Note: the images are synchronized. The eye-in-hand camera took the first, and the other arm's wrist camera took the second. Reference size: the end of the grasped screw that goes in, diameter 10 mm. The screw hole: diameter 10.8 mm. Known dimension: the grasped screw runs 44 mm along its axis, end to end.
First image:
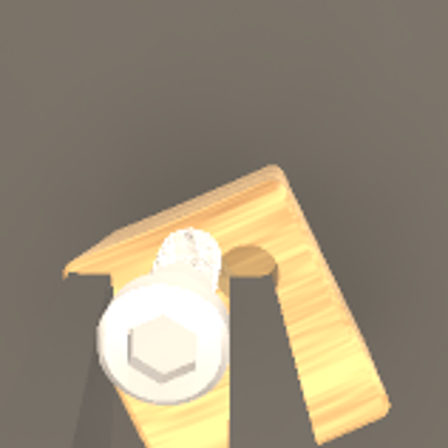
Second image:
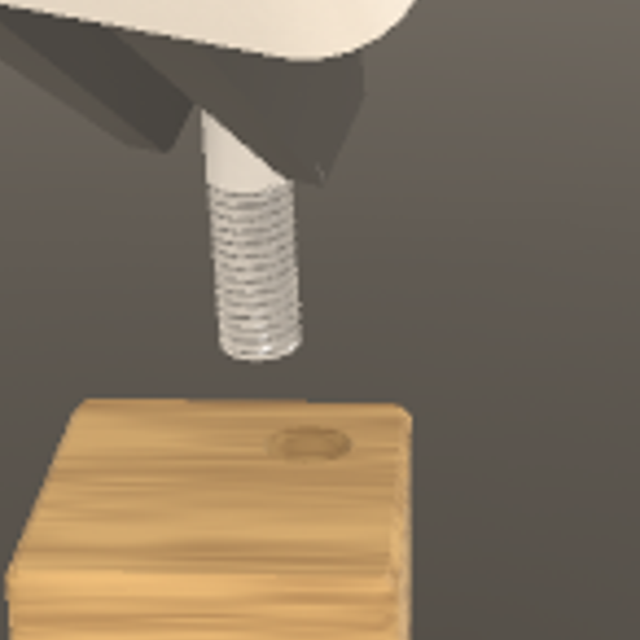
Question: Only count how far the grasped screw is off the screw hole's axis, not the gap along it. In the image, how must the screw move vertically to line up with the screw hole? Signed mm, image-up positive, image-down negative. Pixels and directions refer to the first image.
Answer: -4.7 mm
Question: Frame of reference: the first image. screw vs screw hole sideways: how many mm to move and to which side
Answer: 8.7 mm, right
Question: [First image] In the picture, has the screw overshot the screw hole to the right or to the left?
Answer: It has overshot to the left.
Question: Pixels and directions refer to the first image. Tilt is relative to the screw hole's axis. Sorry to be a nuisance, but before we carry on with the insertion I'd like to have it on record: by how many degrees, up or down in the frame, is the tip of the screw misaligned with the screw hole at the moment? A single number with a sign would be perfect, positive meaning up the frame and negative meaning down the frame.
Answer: +6°
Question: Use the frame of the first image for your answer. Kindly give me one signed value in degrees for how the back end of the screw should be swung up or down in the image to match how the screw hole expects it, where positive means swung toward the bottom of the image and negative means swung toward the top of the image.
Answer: -6°
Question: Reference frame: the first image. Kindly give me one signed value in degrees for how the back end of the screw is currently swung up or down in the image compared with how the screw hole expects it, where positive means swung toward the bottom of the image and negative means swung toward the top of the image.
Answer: +6°
